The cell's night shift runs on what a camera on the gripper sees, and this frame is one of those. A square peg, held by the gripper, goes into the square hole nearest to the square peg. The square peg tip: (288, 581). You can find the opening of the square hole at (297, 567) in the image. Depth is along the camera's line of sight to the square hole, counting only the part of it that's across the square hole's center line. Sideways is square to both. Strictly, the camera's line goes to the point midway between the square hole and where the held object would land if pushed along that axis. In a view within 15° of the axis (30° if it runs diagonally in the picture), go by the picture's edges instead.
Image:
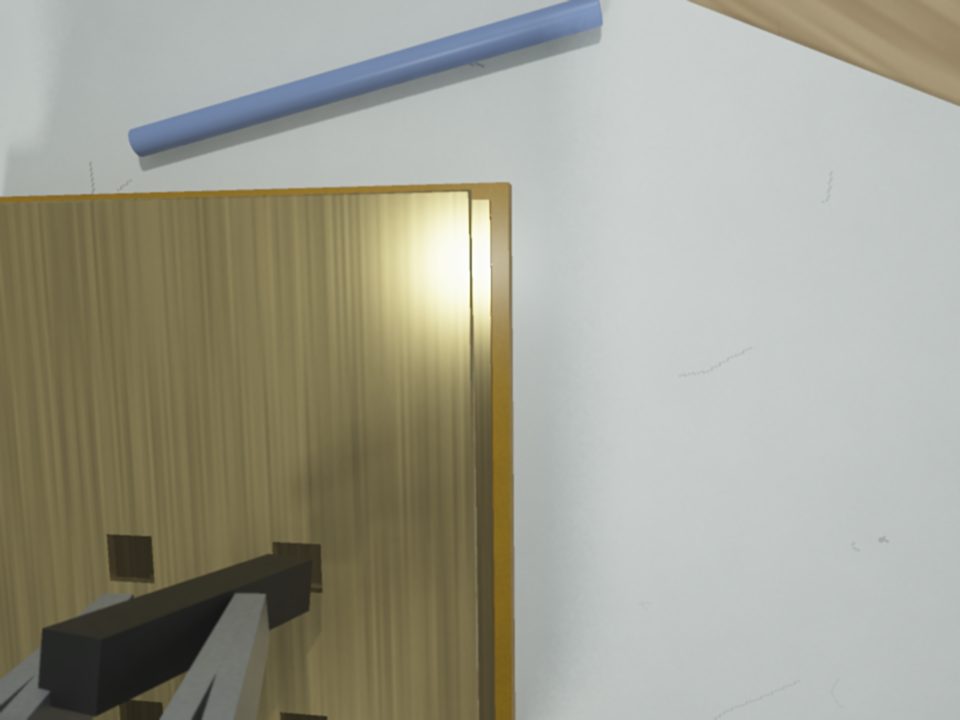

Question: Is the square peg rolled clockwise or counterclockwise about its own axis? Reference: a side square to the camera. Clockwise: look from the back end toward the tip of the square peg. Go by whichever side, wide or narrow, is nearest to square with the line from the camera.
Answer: Clockwise
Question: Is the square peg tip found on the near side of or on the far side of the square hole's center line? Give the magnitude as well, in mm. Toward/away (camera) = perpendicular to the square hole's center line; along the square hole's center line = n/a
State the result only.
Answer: Near side, 3.0 mm
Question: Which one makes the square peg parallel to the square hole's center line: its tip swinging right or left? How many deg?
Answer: Left, 13 degrees
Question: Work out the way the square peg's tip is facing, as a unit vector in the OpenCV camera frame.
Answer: [0.31, 0.05, 0.95]
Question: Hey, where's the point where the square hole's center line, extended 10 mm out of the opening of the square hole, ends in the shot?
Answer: (274, 590)
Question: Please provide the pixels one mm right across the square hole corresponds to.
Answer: 5.5
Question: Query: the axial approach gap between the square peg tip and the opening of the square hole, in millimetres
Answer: 10.1 mm
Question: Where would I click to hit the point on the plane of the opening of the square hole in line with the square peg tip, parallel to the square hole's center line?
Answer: (310, 559)
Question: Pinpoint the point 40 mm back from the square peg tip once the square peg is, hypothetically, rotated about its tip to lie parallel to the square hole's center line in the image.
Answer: (154, 717)
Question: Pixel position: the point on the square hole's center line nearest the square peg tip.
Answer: (274, 590)
